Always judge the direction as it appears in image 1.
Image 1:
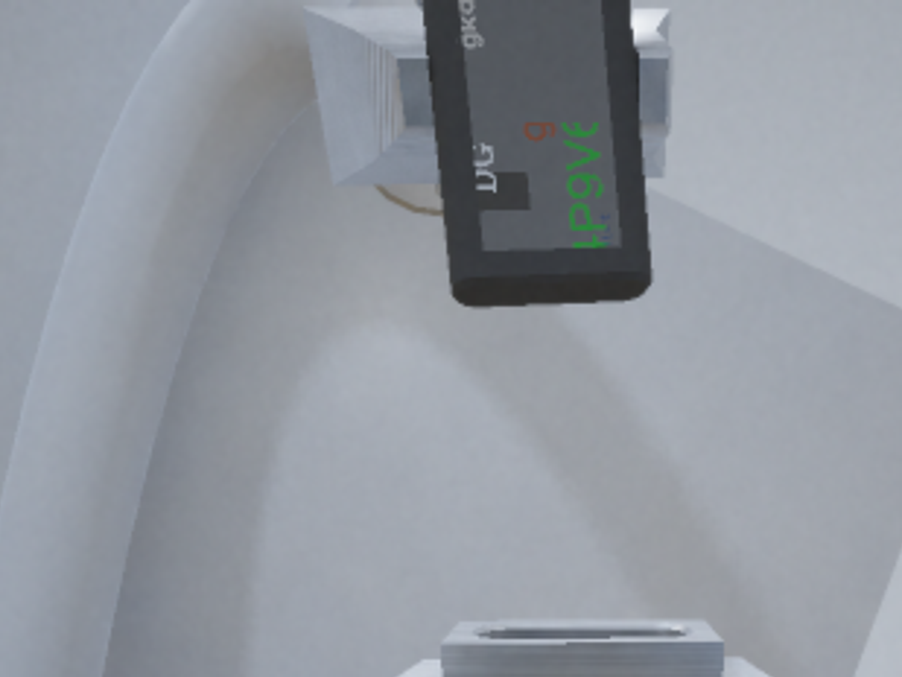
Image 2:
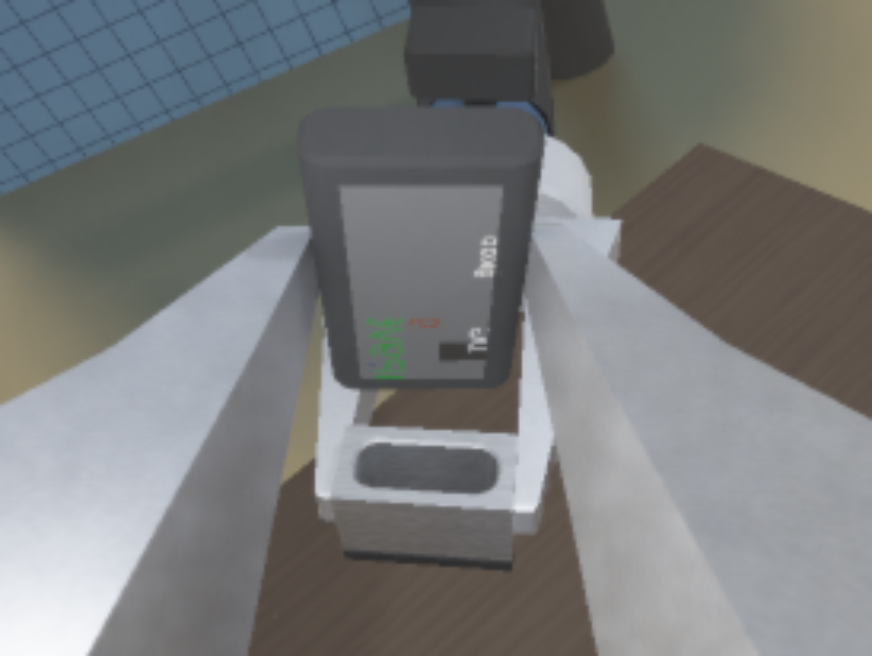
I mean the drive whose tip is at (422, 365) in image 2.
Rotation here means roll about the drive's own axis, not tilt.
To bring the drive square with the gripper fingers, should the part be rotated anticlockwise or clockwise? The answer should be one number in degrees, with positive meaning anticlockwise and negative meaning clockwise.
0
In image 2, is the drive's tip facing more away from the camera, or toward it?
away
